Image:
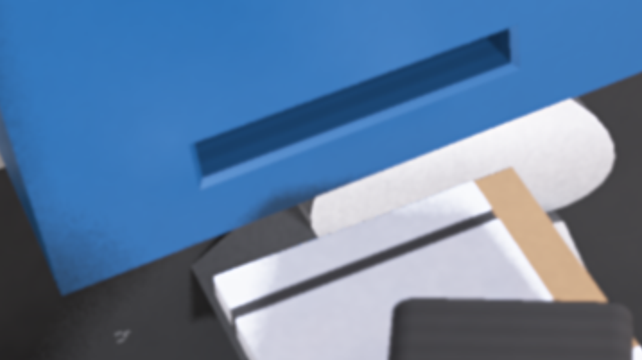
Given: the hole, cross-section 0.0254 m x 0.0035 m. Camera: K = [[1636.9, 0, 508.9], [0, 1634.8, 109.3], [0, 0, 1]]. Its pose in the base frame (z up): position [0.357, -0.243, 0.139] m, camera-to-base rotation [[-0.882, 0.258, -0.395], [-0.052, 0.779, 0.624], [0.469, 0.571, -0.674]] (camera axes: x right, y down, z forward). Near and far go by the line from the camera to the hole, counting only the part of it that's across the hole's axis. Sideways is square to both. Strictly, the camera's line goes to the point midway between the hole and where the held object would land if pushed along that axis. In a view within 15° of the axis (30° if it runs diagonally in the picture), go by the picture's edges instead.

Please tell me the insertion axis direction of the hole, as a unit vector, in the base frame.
[0.00, 0.00, -1.00]
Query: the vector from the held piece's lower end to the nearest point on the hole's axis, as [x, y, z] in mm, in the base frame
[-2.2, -6.7, 0.0]
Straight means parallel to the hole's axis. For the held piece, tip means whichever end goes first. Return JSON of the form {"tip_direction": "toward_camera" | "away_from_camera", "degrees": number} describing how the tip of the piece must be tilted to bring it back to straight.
{"tip_direction": "away_from_camera", "degrees": 6.3}
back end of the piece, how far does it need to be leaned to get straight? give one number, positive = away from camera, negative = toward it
-6.3°
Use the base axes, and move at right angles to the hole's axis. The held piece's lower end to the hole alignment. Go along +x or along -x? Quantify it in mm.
-x, 2 mm
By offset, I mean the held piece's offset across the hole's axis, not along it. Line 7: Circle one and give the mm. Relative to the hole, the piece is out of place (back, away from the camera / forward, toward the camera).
Back, away from the camera, 5 mm
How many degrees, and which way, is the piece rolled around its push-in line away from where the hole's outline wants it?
2.2° clockwise.
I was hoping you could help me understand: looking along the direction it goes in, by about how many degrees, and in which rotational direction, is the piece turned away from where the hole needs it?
2.2° clockwise
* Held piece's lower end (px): (367, 227)
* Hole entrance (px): (362, 105)
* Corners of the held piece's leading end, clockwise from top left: (212, 275), (511, 164), (509, 182), (215, 293)
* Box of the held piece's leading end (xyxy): [212, 164, 511, 293]
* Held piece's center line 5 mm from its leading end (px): (396, 275)
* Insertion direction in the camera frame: [-0.47, -0.57, 0.67]
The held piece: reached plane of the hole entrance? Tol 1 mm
No
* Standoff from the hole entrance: 6 mm
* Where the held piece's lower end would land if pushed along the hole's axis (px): (336, 180)
